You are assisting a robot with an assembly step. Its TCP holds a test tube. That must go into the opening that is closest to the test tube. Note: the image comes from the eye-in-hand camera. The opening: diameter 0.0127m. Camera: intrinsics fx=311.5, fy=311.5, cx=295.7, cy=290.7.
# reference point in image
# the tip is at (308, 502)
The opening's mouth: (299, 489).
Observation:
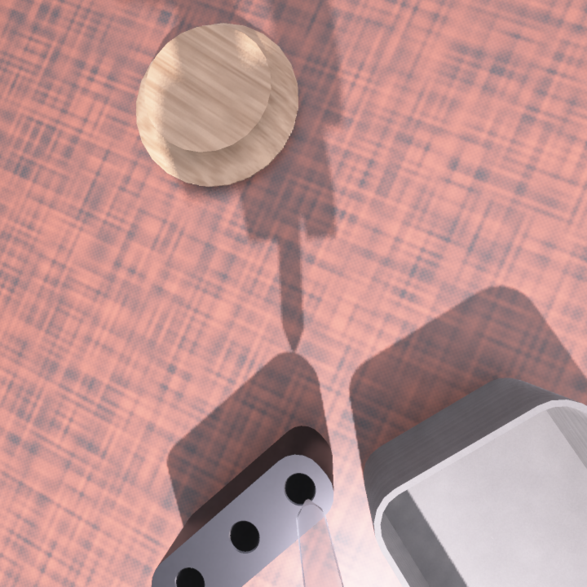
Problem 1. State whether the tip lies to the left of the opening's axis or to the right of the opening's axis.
Right
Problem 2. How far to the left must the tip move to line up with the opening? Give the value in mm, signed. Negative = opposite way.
3.9
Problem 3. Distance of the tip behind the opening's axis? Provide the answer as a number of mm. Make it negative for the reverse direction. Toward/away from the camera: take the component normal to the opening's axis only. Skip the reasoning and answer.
-2.3
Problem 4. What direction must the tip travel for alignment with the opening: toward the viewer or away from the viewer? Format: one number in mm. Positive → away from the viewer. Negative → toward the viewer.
2.3
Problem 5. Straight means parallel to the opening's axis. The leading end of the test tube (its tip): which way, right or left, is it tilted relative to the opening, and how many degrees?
Left, 10.2°
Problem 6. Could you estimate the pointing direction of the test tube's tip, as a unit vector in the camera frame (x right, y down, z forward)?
[-0.08, 0.05, 1.00]
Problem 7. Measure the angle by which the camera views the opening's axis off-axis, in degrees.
29.9
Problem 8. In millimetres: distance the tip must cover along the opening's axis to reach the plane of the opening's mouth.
11.6 mm
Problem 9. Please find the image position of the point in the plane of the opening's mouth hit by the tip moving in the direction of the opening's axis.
(309, 485)
